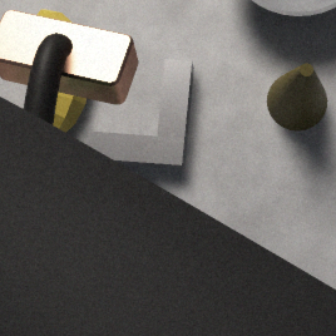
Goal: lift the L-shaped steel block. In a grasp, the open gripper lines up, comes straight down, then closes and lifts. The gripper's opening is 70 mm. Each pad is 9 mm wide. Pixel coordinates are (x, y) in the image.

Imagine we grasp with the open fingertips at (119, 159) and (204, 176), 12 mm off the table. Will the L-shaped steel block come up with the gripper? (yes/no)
no
